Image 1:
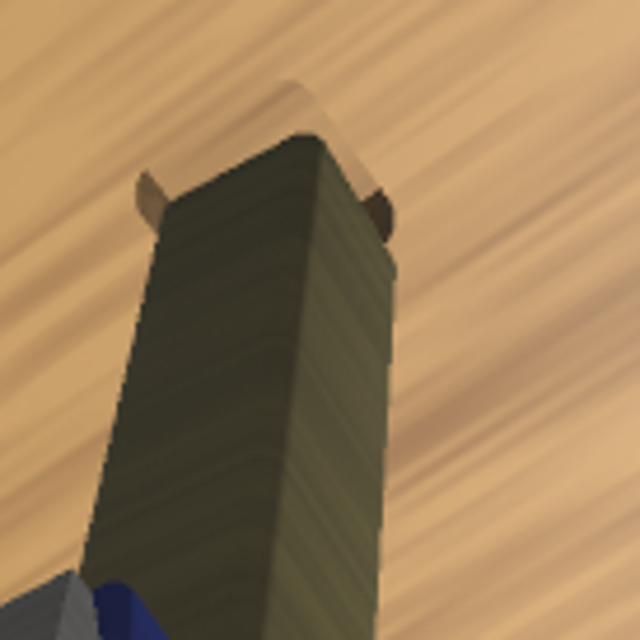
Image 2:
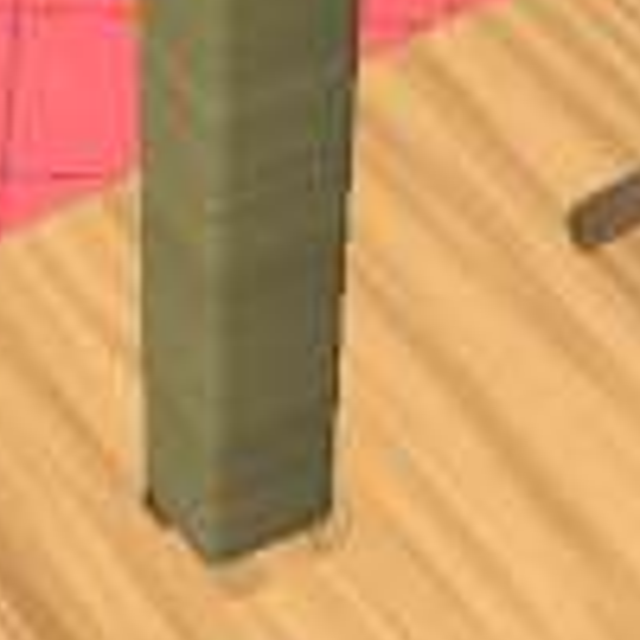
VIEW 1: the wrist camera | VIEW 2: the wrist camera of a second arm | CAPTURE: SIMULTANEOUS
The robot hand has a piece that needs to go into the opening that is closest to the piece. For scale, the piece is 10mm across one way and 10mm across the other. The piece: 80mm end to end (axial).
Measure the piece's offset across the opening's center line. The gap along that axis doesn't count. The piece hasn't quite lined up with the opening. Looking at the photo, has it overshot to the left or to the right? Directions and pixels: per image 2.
It has overshot to the left.
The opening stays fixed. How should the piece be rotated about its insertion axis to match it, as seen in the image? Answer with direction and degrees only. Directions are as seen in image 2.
counterclockwise 5 degrees
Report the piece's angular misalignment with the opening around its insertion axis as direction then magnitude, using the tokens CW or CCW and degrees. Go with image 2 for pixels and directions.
CW 5
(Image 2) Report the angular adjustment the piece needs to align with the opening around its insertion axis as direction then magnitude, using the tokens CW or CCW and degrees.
CCW 5
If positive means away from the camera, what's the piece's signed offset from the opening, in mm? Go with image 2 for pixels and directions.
-0.7 mm
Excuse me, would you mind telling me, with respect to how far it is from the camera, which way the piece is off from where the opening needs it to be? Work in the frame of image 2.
Too near the camera
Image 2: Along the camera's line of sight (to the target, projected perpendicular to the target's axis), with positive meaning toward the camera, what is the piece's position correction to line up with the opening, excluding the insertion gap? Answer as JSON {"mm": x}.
{"mm": -0.7}
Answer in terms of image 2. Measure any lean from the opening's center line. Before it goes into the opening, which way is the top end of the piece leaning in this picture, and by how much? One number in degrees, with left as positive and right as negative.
3°
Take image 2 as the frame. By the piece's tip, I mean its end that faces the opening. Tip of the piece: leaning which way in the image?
Right
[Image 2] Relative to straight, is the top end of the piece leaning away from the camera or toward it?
It leans 6 degrees away from the camera.
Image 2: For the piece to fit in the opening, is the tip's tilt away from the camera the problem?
No
